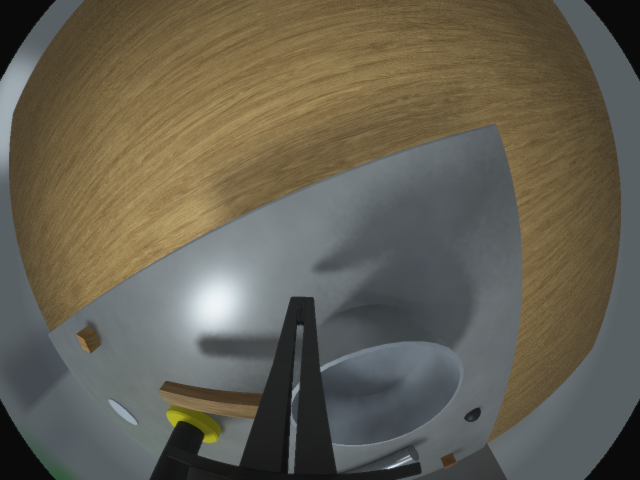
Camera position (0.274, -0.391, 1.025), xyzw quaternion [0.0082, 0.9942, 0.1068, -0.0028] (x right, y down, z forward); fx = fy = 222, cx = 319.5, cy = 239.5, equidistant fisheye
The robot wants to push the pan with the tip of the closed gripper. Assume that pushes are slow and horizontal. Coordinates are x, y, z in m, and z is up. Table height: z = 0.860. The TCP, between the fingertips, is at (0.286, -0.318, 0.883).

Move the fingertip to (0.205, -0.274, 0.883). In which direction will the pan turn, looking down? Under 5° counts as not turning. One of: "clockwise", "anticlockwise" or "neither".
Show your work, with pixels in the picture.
The push goes from (302, 298) to (403, 339).
In the picture, it goes mostly right.
The center of mass is at (362, 377).
The push's line passes above the center of mass.
Pushing right, above the center of mass, turns it clockwise.
Answer: clockwise

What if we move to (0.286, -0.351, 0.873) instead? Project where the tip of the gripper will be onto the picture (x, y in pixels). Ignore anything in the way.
(301, 251)
